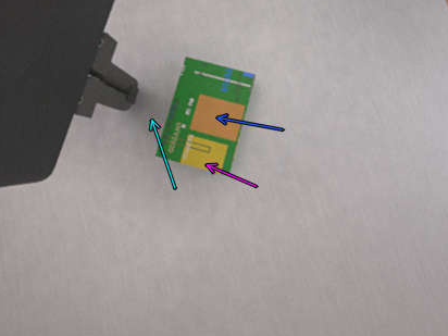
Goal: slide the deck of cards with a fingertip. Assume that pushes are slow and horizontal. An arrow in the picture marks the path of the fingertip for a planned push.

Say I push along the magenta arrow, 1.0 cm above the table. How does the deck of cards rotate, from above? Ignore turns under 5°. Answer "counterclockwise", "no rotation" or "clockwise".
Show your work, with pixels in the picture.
The push goes from (256, 186) to (207, 165).
In the picture, it goes mostly left.
The center of mass is at (207, 115).
The push's line passes below the center of mass.
Pushing left, below the center of mass, turns it clockwise.
Answer: clockwise
